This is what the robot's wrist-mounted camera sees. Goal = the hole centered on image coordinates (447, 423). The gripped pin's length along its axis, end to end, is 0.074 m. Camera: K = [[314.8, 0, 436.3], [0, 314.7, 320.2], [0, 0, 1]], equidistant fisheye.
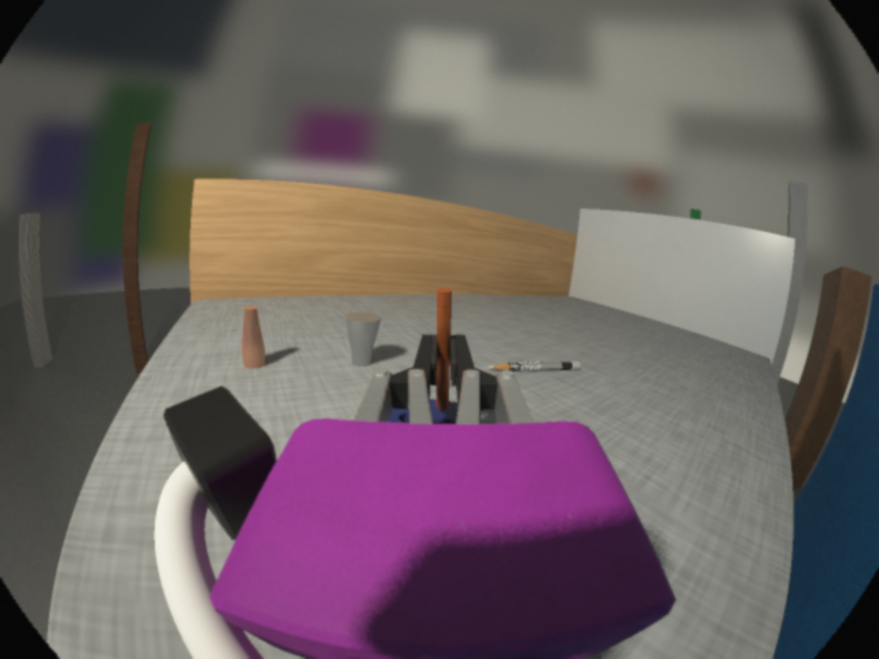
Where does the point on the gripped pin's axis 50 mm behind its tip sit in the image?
(443, 334)
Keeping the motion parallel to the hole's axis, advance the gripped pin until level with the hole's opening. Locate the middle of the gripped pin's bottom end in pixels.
(442, 413)
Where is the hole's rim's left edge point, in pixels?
(440, 422)
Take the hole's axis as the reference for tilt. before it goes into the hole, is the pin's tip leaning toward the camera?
no
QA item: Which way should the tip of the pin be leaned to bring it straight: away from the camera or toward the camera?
The tip should be leaned 8° toward the camera.
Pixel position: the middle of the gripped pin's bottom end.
(442, 410)
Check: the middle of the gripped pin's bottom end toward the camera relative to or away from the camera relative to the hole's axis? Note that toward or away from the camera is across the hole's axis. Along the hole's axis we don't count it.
Away
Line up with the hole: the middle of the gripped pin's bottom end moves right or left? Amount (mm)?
Right, 4.2 mm
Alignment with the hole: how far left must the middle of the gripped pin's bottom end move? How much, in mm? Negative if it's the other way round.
-4.2
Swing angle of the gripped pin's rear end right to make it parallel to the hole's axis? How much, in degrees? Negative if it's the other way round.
+5
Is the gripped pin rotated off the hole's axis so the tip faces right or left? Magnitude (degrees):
Right, 5°
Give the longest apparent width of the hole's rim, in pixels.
15 px
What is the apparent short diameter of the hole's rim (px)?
8 px
